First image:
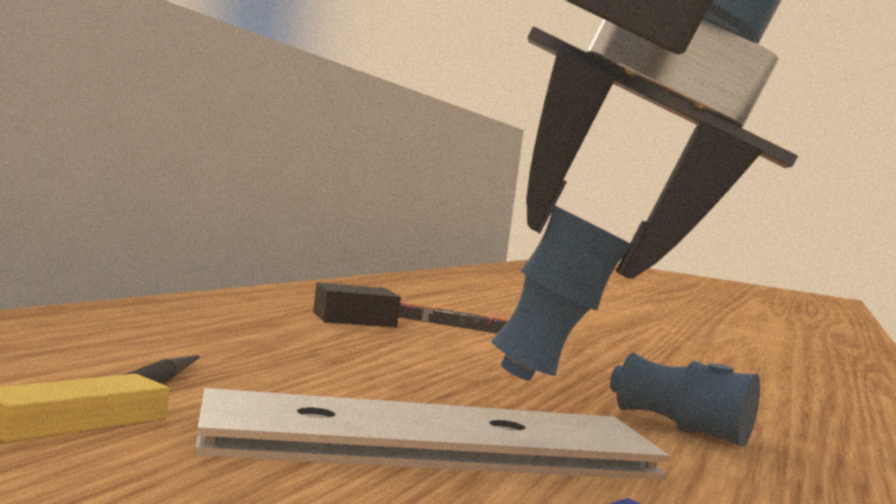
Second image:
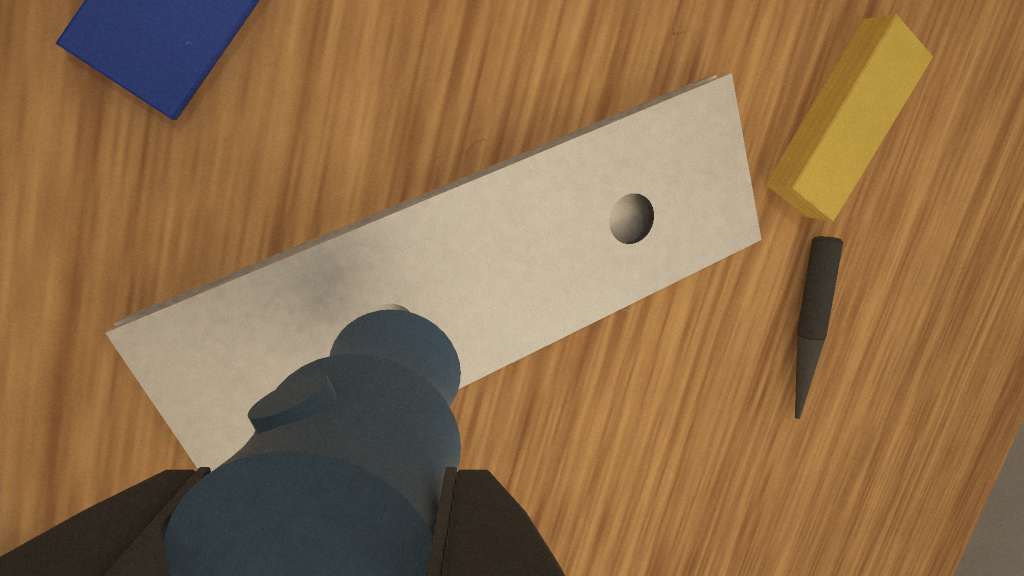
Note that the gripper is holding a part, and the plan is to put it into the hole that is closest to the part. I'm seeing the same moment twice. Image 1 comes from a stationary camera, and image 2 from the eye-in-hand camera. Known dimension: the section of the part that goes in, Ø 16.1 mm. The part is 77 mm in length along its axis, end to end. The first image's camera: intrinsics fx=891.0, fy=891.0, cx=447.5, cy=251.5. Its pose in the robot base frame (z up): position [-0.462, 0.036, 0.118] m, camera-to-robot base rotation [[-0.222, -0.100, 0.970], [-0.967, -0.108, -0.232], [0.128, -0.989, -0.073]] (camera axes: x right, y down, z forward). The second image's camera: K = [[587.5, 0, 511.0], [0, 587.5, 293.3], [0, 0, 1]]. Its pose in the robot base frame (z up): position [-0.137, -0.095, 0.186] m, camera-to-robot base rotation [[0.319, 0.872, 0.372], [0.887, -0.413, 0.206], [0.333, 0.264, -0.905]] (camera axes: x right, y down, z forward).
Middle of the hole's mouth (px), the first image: (507, 425)
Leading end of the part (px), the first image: (515, 372)
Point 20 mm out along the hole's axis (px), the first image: (513, 383)
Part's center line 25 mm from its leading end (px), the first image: (540, 325)
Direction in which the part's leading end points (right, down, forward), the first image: [-0.45, 0.89, 0.09]
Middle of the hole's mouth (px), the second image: (388, 330)
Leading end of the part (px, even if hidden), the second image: (400, 359)
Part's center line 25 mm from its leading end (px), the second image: (380, 402)
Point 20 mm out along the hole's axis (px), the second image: (399, 353)
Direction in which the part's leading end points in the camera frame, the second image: [0.00, -0.29, 0.96]
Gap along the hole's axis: 25.0 mm
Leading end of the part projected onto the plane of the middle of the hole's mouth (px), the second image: (387, 330)
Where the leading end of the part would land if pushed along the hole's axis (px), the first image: (508, 425)
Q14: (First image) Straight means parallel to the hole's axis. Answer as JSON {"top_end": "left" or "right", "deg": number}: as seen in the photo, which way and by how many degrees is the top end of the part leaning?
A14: {"top_end": "right", "deg": 19}
